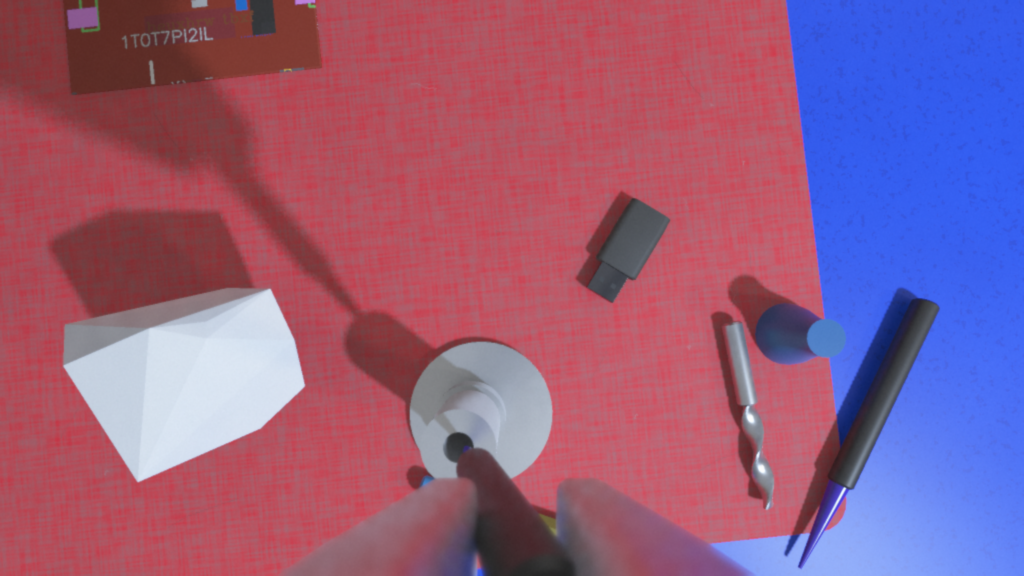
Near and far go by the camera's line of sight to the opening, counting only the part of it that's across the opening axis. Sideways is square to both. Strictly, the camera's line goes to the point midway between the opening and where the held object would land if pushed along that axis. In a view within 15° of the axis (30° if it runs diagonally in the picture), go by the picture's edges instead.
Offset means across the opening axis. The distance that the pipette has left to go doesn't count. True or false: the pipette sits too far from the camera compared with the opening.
False
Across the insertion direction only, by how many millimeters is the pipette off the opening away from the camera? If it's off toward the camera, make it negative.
-1 mm
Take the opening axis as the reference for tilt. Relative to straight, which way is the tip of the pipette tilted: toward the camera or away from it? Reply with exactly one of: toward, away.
away
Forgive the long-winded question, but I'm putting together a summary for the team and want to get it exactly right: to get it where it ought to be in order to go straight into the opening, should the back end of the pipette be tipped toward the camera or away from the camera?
Away
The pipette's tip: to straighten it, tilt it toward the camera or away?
Toward, by 10.4°.
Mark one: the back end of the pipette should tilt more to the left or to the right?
left
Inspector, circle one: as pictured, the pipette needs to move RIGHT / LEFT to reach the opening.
Left
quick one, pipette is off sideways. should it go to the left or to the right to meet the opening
to the left
